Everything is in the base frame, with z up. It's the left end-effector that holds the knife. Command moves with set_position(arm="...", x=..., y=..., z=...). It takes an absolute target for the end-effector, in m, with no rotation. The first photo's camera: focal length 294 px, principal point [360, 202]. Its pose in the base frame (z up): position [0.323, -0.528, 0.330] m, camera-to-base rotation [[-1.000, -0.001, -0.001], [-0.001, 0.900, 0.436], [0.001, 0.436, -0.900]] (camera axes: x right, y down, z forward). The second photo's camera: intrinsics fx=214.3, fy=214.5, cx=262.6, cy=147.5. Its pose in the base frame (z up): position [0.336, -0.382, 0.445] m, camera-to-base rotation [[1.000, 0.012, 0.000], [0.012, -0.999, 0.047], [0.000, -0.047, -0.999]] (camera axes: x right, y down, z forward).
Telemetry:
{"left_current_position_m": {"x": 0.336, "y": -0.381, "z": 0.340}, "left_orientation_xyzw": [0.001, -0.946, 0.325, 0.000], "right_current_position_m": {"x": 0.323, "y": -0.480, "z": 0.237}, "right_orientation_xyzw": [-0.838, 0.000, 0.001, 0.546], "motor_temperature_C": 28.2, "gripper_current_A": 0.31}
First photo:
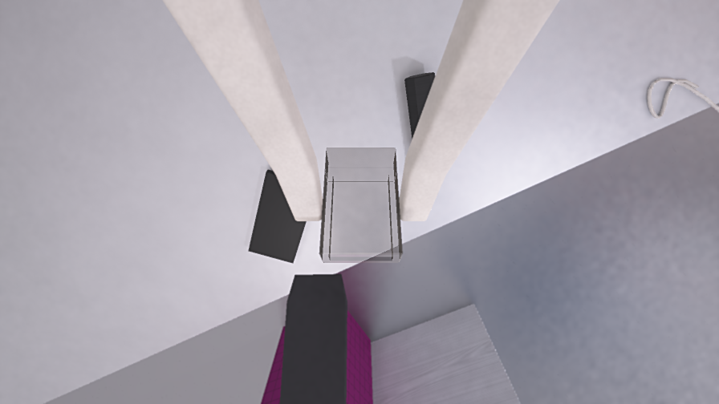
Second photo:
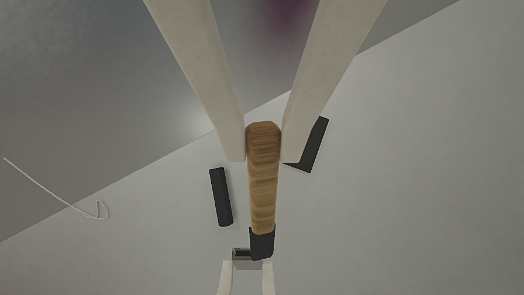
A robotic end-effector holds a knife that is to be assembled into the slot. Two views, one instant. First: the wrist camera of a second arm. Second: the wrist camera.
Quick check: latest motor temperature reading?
28.2 C
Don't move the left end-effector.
set_position(arm="left", x=0.336, y=-0.381, z=0.340)
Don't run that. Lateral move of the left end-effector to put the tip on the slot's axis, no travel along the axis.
set_position(arm="left", x=0.323, y=-0.377, z=0.337)
